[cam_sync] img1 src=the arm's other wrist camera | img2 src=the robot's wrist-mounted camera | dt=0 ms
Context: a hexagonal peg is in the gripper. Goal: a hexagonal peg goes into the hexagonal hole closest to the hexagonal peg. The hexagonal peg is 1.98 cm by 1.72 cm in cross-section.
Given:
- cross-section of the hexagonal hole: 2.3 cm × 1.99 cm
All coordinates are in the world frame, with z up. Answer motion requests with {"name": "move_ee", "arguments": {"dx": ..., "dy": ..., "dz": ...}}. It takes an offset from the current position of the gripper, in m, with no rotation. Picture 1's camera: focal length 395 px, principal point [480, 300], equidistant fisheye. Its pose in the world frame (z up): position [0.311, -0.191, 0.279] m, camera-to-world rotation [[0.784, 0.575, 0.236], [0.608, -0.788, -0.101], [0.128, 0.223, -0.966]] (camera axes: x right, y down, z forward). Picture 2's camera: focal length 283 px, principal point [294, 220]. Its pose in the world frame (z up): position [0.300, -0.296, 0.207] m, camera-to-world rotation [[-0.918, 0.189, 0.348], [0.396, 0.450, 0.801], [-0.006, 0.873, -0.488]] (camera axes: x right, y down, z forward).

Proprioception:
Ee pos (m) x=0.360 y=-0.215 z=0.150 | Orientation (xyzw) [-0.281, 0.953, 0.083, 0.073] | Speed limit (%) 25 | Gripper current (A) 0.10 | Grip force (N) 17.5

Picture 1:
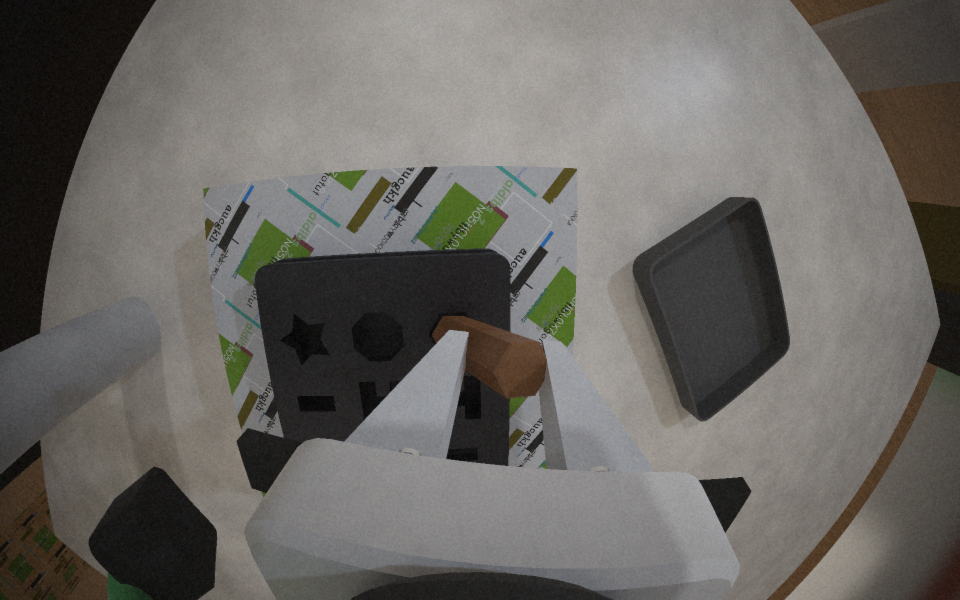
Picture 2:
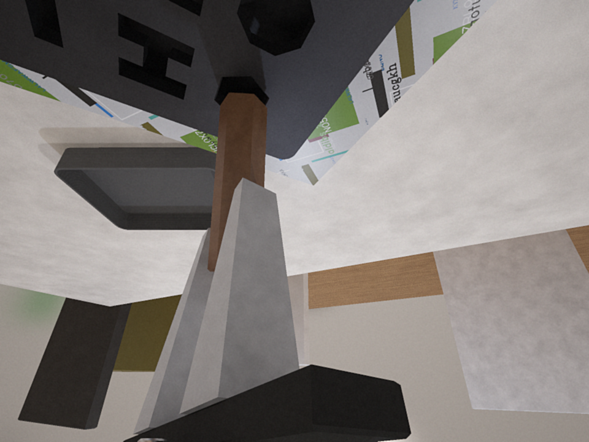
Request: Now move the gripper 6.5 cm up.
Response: {"name": "move_ee", "arguments": {"dx": 0.000, "dy": 0.000, "dz": 0.065}}
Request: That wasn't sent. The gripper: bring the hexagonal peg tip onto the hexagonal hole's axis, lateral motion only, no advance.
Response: {"name": "move_ee", "arguments": {"dx": 0.001, "dy": 0.000, "dz": 0.000}}
